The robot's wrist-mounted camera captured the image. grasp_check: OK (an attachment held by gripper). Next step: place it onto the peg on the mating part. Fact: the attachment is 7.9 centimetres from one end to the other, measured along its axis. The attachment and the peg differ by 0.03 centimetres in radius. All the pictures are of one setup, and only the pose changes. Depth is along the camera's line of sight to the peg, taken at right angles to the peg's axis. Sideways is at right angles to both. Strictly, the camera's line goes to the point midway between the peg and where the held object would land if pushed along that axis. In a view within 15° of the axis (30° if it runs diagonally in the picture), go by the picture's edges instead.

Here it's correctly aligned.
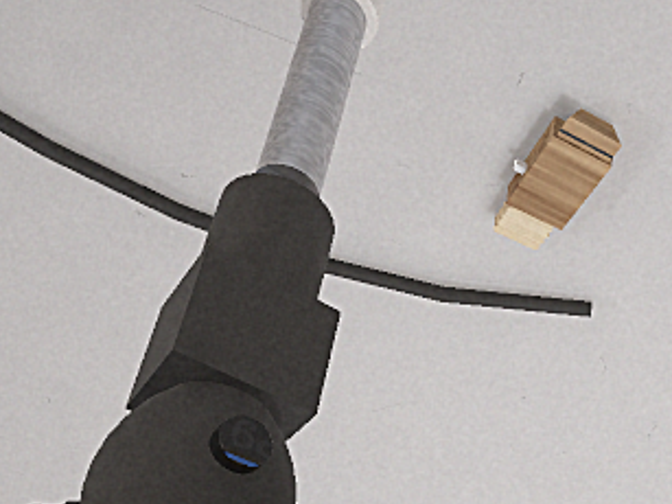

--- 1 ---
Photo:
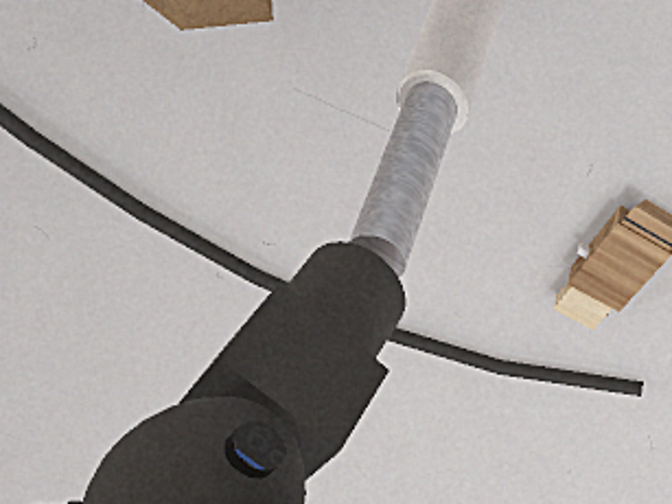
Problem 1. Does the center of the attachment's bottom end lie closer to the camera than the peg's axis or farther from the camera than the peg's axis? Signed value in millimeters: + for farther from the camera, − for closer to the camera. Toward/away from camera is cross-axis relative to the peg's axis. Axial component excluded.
+0.9
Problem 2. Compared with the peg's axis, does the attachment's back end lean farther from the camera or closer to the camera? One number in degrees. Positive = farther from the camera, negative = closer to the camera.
-5
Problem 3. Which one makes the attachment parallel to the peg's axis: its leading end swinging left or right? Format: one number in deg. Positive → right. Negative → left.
-10
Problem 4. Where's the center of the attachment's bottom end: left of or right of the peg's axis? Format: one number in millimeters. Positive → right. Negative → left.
-1.3
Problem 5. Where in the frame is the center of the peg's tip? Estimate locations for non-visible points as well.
(375, 259)
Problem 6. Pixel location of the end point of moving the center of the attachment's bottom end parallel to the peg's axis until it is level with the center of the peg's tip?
(367, 260)

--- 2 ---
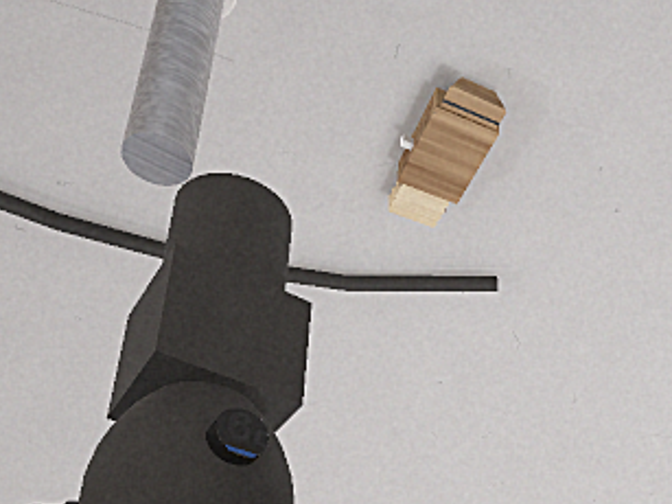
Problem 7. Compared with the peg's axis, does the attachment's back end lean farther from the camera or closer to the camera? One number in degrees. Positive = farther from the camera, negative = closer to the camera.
0
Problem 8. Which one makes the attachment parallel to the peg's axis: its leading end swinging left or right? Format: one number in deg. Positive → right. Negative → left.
0
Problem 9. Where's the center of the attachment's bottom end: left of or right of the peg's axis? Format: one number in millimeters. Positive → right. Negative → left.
+12.0
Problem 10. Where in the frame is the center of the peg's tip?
(157, 159)
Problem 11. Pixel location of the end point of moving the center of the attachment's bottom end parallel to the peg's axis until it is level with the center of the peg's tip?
(239, 180)

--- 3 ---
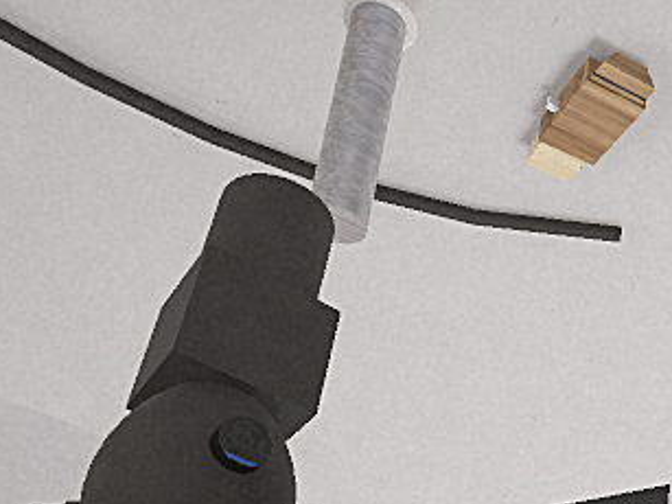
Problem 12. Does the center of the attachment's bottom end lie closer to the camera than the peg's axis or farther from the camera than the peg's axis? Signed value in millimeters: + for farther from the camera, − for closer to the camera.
-9.2
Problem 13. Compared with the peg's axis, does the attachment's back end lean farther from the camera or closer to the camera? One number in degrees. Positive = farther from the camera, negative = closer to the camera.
-10
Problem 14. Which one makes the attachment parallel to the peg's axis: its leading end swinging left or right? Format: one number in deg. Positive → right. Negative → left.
-2
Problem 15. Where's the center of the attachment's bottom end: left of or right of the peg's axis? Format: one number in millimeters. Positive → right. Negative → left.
-8.9
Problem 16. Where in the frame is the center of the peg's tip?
(336, 225)
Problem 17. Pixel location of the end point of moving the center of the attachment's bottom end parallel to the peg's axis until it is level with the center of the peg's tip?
(287, 177)

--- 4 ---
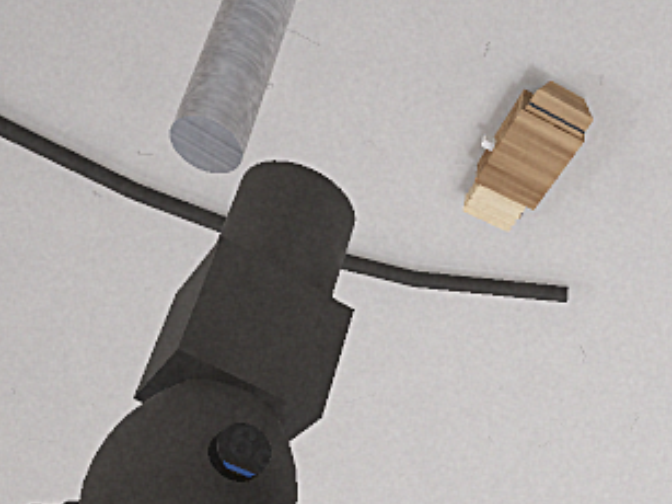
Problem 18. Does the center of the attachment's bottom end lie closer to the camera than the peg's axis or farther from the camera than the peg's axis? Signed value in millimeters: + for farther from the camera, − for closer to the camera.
+1.4
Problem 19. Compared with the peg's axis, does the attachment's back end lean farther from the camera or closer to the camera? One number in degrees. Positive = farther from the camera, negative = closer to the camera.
+5
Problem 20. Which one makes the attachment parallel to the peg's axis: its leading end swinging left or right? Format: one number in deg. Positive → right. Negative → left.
-2
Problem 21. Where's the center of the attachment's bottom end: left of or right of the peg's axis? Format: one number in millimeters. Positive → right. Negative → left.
+14.4
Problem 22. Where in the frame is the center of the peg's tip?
(206, 145)
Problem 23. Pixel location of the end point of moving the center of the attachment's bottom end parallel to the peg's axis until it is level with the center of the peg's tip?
(301, 193)
